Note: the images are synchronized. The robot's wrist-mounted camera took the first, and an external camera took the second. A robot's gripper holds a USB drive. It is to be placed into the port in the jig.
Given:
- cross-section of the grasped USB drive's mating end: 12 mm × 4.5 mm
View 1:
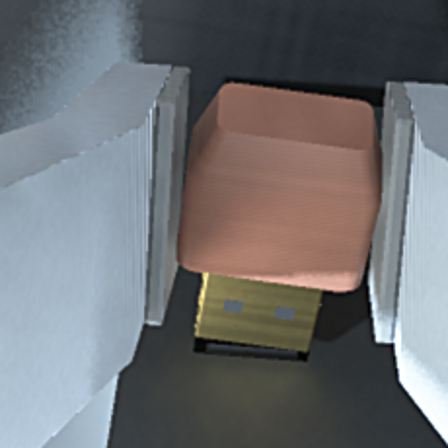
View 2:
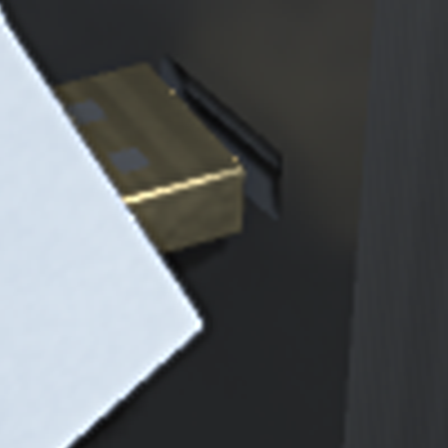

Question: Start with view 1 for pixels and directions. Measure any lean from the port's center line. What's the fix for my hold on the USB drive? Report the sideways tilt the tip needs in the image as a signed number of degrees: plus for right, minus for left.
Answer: 5°

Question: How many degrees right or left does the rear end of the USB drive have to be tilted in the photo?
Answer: 5° left.

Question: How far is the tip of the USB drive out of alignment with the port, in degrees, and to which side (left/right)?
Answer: 5 degrees, left
